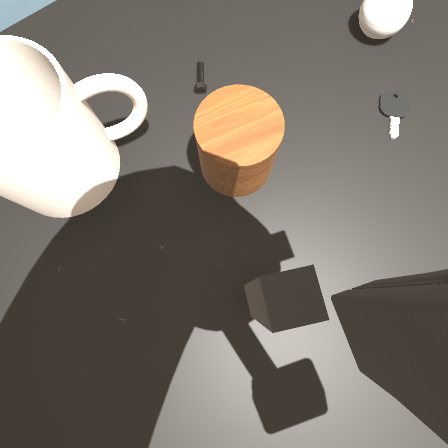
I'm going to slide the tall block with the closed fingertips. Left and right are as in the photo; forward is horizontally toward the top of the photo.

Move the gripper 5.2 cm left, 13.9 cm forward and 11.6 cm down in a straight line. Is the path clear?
No.
